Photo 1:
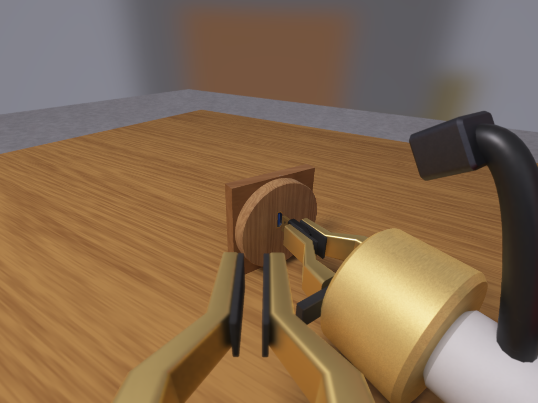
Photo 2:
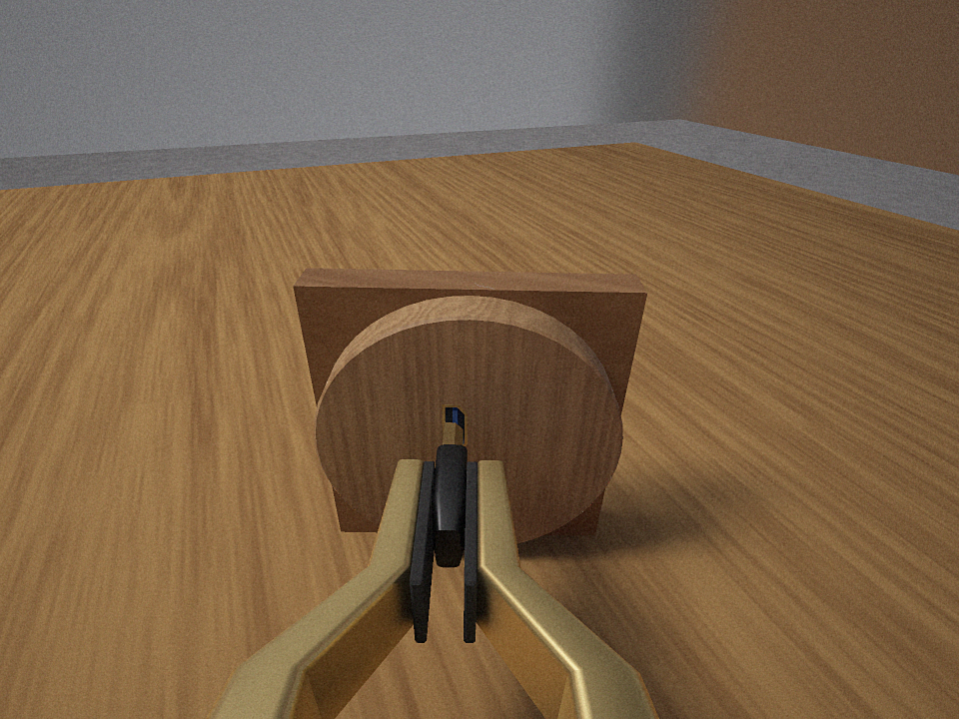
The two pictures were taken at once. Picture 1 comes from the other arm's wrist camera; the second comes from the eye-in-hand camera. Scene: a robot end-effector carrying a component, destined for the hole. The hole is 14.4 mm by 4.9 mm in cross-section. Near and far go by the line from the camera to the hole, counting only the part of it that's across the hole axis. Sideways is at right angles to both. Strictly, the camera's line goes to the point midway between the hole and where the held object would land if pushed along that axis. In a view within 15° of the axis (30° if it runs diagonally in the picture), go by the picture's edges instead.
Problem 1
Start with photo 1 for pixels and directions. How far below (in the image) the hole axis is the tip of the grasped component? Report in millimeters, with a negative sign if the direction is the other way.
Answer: 0
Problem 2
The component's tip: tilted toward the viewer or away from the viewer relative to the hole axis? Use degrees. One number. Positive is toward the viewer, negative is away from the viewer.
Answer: 0
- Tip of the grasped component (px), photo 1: [283, 222]
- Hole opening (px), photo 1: [279, 219]
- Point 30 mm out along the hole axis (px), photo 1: [302, 236]
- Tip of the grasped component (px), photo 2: [453, 443]
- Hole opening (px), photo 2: [454, 429]
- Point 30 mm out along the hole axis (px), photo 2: [448, 522]
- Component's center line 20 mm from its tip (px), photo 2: [450, 505]
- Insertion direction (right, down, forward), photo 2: [0.00, -0.54, 0.84]
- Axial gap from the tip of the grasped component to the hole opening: 6 mm
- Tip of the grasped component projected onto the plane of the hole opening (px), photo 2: [454, 429]
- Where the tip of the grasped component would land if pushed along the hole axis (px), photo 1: [279, 219]
